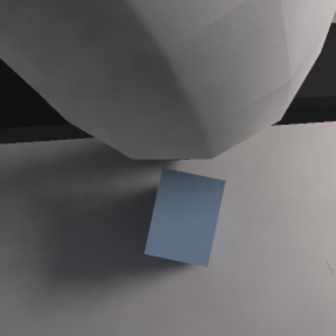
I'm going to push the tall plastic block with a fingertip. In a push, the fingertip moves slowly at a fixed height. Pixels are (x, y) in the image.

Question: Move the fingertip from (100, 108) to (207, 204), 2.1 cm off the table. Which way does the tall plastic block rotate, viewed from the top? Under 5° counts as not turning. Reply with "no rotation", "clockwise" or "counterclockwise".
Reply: clockwise
